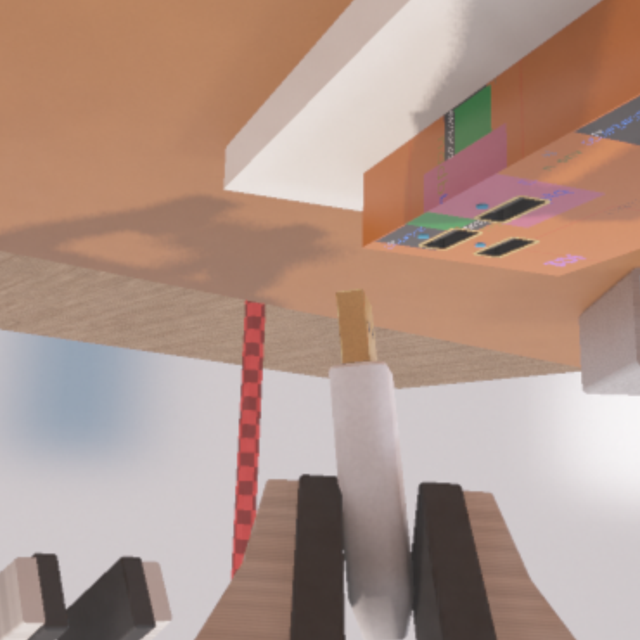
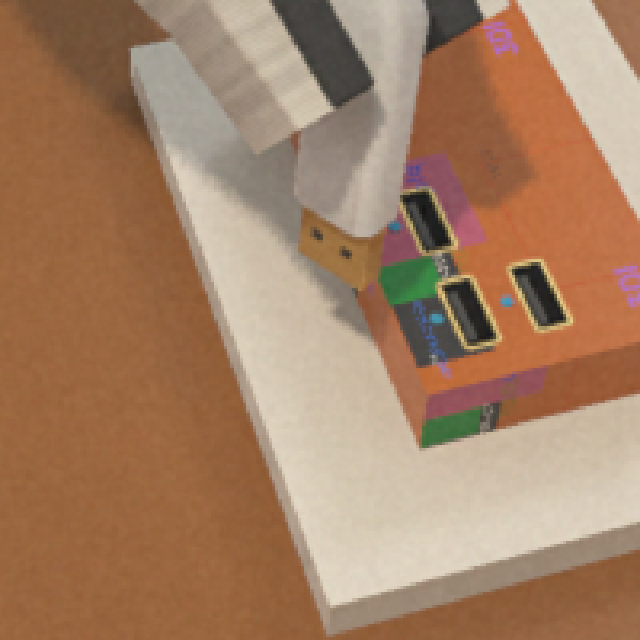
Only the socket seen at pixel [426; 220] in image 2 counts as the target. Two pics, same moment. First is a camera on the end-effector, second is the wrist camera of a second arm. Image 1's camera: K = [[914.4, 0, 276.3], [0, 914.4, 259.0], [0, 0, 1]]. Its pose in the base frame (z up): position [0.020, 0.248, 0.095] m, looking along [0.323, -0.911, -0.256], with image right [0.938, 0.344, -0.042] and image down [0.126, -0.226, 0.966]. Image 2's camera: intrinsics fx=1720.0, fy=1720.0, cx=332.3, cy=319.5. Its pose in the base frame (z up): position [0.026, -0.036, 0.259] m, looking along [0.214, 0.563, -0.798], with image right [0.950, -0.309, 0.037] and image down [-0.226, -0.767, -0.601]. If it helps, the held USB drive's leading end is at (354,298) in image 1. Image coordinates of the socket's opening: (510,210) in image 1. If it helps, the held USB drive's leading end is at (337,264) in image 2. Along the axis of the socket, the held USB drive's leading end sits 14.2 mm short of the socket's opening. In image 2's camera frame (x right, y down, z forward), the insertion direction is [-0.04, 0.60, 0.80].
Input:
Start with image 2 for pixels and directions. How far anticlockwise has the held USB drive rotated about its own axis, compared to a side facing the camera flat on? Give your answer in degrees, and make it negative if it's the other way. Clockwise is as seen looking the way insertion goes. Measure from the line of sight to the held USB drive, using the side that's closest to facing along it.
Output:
-34
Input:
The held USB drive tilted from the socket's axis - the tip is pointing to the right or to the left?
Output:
left
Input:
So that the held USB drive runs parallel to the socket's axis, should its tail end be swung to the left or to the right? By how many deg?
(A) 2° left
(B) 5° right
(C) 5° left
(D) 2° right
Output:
A
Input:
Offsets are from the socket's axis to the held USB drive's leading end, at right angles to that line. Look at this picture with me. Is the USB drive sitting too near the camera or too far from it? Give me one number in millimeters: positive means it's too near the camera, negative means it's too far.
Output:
+22.2 mm
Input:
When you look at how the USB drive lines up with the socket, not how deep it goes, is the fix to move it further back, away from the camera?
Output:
Yes
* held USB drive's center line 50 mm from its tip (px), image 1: (384,620)
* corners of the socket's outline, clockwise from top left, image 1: (476,218), (520,196), (547,201), (502,222)
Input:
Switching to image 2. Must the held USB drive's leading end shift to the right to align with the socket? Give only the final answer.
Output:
yes
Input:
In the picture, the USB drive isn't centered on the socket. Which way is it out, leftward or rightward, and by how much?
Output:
Leftward, 12.9 mm
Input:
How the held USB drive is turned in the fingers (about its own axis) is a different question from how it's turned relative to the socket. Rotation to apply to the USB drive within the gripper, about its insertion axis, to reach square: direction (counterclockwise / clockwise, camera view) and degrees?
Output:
clockwise, 11°
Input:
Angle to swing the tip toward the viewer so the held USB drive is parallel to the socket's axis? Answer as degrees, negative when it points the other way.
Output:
-6
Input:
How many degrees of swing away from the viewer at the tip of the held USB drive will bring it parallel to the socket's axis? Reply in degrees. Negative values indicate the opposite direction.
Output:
6
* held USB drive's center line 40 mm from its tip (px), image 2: (366,47)
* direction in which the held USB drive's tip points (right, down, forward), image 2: [-0.09, 0.68, 0.73]
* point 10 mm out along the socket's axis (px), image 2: (431,179)
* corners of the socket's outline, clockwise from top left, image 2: (398,195), (428,188), (455,246), (424,253)
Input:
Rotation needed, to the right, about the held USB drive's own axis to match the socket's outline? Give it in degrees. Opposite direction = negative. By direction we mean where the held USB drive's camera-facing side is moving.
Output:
-32
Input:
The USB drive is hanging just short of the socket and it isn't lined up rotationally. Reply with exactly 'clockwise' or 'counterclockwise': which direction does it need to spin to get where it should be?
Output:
clockwise
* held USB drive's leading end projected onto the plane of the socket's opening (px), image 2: (334,322)
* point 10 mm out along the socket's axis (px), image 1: (512,269)
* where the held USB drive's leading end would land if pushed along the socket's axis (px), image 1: (355,217)
